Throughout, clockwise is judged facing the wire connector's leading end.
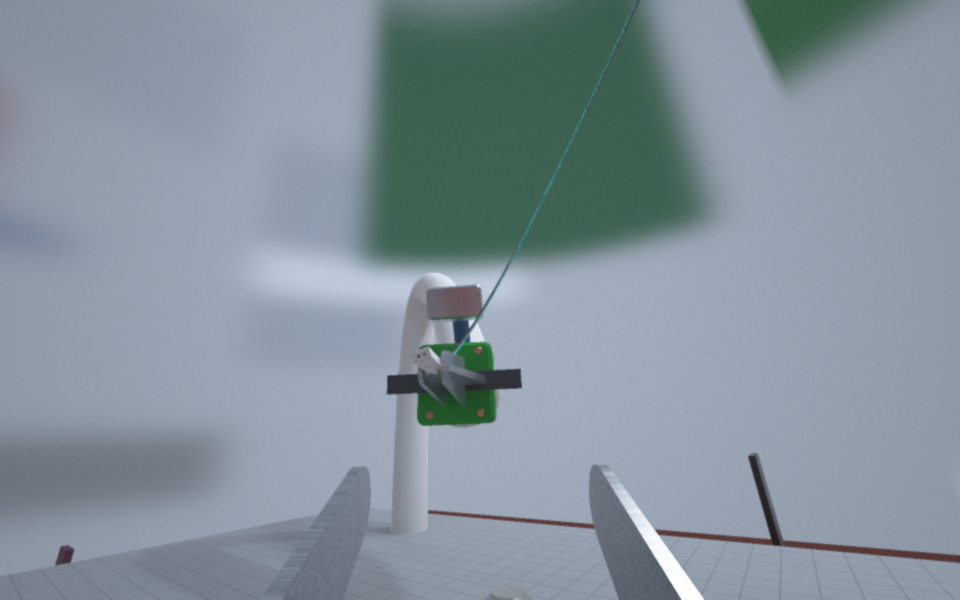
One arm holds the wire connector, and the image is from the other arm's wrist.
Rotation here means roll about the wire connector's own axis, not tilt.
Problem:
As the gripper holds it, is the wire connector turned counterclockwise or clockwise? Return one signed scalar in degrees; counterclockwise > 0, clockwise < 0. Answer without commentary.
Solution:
18.4

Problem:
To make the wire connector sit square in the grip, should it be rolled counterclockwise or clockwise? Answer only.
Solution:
Clockwise
